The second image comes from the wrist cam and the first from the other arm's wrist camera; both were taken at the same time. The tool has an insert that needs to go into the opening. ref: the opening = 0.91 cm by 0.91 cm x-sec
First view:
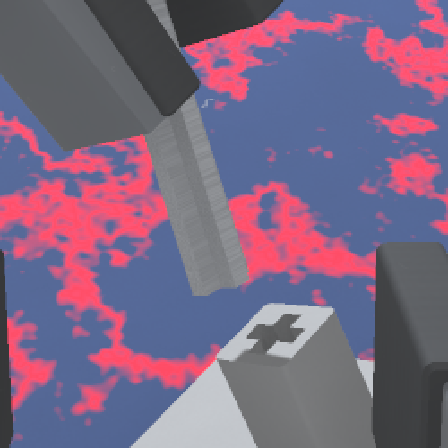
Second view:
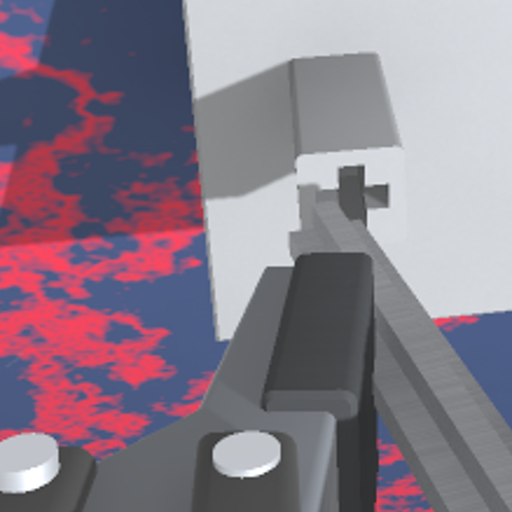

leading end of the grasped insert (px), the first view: (221, 283)
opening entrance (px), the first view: (274, 333)
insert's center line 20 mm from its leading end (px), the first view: (178, 144)
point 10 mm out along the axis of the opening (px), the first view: (247, 272)
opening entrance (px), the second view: (352, 199)
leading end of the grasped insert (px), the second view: (325, 236)
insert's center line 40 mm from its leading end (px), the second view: (445, 426)
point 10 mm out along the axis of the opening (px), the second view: (359, 240)
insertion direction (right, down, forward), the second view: [-0.13, -0.31, 0.94]
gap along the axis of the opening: 10.7 mm
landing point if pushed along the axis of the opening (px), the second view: (320, 192)
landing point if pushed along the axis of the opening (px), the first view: (251, 349)

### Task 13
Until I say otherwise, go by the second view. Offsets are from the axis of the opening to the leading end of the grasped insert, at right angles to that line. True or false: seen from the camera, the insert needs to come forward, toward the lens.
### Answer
False

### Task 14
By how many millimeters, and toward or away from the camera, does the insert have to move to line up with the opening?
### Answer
1.6 mm away from the camera.

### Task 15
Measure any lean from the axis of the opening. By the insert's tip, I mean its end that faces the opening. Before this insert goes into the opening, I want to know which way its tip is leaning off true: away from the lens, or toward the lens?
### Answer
Away from the lens

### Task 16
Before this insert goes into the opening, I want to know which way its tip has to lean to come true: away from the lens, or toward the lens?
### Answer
Toward the lens

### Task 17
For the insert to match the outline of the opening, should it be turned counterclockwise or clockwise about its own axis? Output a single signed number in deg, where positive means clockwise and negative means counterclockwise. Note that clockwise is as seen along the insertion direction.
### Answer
-1

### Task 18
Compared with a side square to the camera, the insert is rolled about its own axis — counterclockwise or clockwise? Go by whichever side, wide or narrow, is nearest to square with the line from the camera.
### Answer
clockwise
